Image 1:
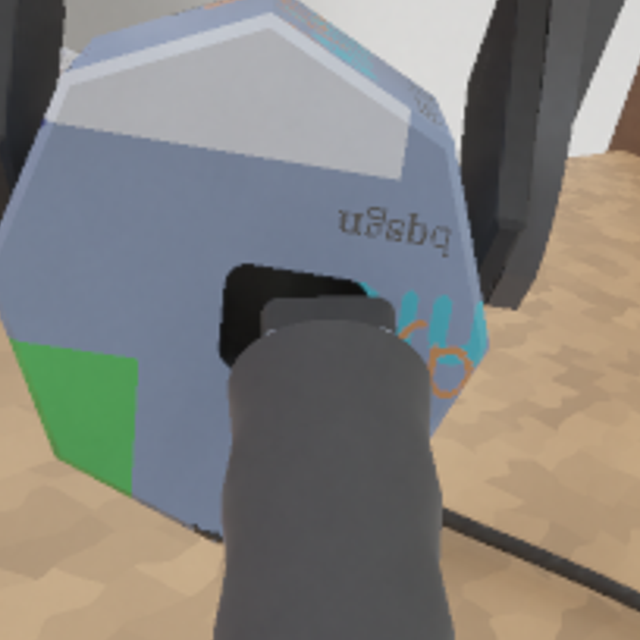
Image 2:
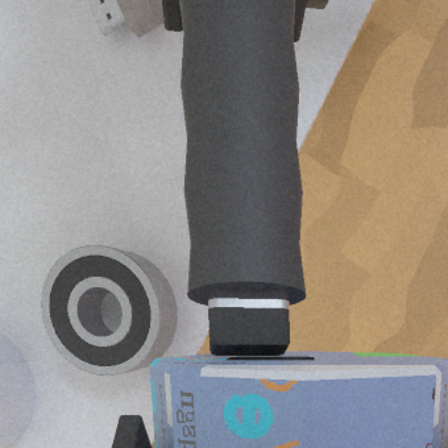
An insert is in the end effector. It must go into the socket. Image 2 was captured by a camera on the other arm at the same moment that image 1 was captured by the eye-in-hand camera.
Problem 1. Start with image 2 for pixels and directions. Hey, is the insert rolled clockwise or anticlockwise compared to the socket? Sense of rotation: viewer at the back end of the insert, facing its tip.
Anticlockwise
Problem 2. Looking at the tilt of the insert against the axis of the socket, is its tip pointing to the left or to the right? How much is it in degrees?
1 degree right
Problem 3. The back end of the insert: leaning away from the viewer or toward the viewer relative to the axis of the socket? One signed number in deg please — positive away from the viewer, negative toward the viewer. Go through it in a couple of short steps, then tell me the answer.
If it were straight, the insert would be seen about 87° from end-on
It's seen about 102° from end-on
Its back end leans 102 - 87 = 15° away from the viewer, so its tip points toward the viewer
Answer: +15
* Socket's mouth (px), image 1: (293, 326)
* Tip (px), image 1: (329, 337)
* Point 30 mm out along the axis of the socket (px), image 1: (289, 504)
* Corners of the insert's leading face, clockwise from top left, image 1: (265, 297), (392, 296), (390, 374), (269, 376)
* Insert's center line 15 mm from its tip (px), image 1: (331, 475)
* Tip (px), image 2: (249, 350)
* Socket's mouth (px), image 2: (271, 358)
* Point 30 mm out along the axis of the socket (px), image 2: (266, 55)
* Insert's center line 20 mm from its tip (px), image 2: (243, 175)
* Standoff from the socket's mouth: 0.9 mm
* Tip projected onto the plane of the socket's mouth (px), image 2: (249, 358)
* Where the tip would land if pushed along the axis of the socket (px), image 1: (328, 333)
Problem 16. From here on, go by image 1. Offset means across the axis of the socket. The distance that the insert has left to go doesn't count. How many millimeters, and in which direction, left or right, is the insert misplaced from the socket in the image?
2.5 mm, right
